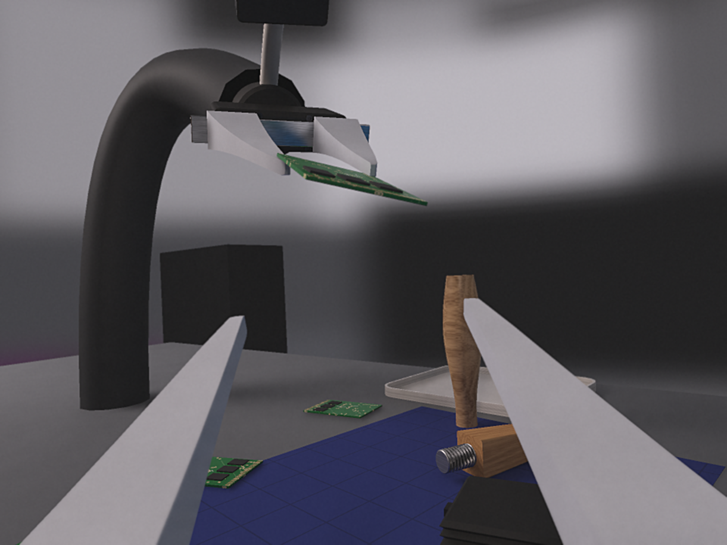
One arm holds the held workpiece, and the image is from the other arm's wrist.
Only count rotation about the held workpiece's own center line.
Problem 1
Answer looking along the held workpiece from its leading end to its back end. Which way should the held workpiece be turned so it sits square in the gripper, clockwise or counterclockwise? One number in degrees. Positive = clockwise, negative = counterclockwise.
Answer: -11

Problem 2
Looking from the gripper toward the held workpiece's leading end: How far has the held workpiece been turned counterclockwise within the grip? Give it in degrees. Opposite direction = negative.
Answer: 11

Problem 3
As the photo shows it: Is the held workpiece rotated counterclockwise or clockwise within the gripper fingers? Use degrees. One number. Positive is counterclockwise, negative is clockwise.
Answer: -11
